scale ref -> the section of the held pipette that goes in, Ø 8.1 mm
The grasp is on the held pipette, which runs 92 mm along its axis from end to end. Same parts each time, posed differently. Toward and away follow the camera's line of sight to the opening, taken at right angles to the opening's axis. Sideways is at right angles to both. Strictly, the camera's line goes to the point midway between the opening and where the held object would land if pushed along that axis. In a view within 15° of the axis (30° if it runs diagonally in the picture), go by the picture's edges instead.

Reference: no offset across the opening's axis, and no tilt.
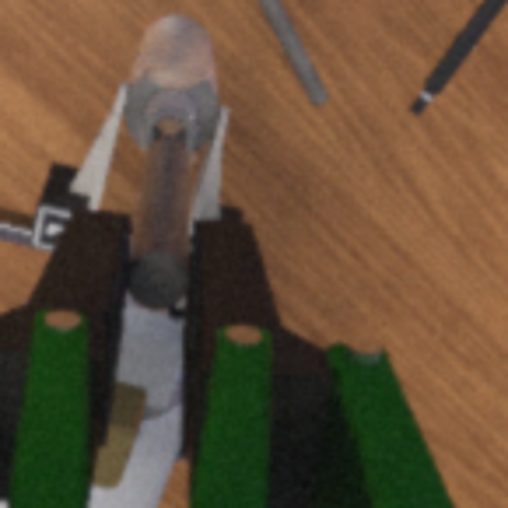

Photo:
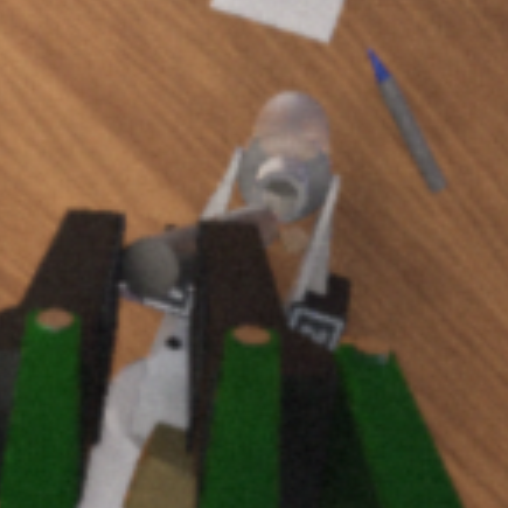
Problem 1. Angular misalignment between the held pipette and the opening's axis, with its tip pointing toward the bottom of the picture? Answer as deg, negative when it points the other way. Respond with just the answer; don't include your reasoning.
9

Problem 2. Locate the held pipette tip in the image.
[275, 219]

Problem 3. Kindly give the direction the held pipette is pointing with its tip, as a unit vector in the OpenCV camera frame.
[0.35, -0.11, 0.93]

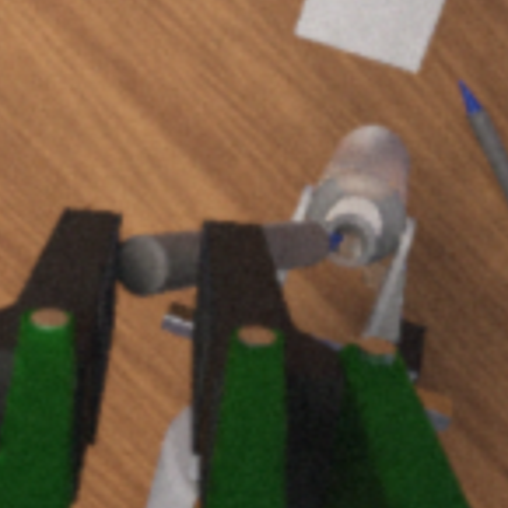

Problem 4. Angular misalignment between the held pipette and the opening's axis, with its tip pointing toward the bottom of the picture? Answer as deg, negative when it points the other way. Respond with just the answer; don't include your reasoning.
9

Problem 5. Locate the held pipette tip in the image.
[340, 238]

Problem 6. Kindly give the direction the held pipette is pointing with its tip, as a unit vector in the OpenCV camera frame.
[0.54, -0.05, 0.84]

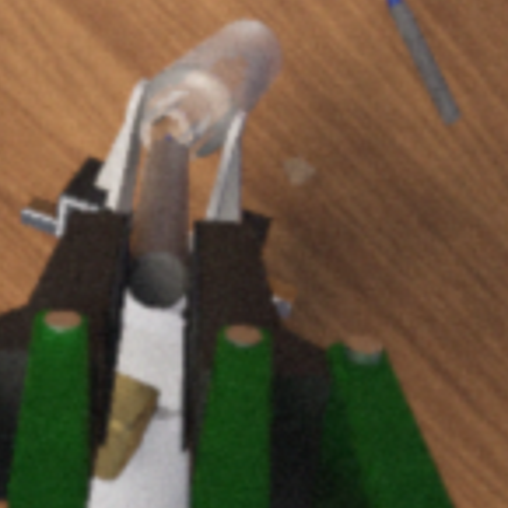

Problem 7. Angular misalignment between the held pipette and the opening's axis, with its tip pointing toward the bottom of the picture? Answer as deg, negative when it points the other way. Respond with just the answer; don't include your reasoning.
-1

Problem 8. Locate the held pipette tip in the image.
[169, 137]

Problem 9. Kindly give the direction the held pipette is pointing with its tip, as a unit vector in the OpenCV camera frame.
[0.03, -0.36, 0.93]

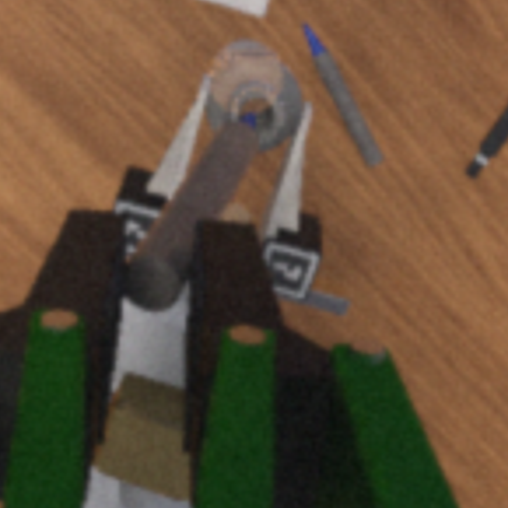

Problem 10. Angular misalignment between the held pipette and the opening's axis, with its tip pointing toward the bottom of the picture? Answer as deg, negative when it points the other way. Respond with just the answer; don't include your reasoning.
-12

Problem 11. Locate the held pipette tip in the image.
[252, 115]

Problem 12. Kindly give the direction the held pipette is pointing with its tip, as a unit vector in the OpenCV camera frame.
[0.28, -0.42, 0.86]

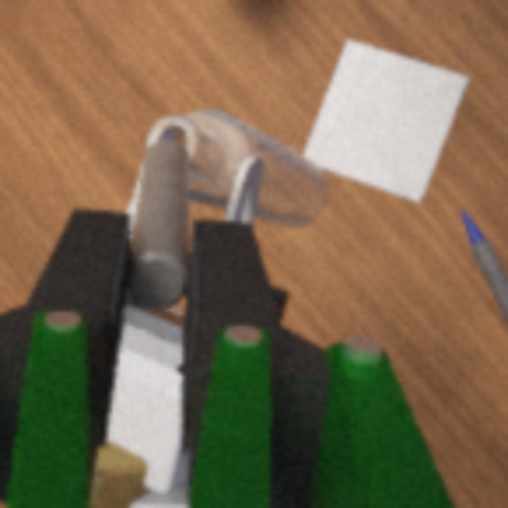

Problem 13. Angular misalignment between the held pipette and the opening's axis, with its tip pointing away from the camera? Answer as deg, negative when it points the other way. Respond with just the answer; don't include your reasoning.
31

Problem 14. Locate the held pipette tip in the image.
[169, 137]

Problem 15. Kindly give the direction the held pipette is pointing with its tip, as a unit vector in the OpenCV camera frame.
[0.03, -0.36, 0.93]

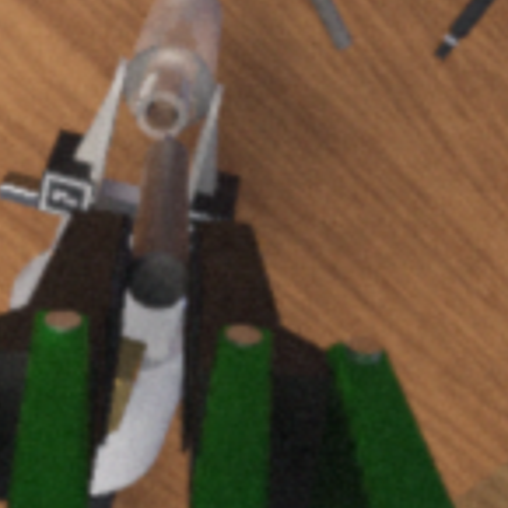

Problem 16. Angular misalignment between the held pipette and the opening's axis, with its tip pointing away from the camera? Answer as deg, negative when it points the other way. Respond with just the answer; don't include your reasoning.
6

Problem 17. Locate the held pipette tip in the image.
[169, 137]

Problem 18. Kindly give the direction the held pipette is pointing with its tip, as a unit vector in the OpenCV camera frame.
[0.03, -0.36, 0.93]

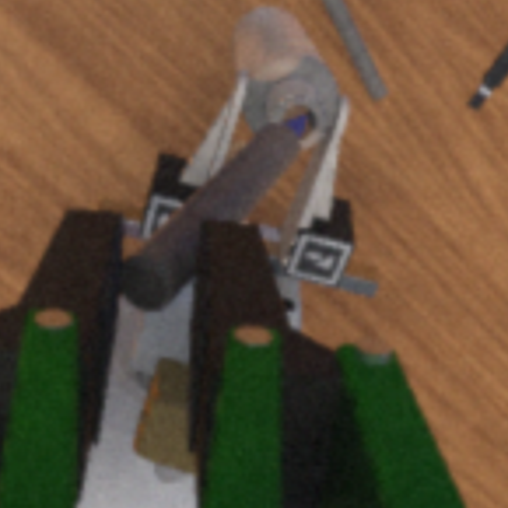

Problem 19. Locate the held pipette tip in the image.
[303, 118]

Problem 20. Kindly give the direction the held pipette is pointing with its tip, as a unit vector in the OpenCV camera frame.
[0.42, -0.41, 0.81]
